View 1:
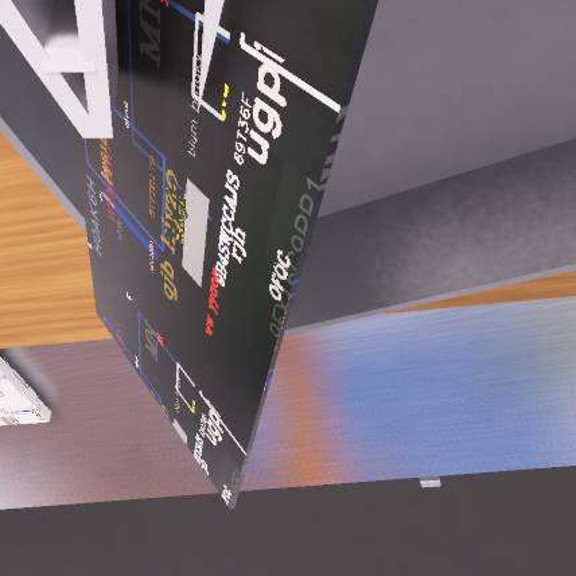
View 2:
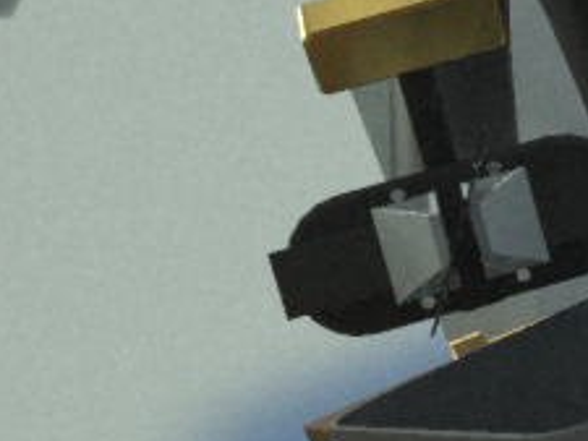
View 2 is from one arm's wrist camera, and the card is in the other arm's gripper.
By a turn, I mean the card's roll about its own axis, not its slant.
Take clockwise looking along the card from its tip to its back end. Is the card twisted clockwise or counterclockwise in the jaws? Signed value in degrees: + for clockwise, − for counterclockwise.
30
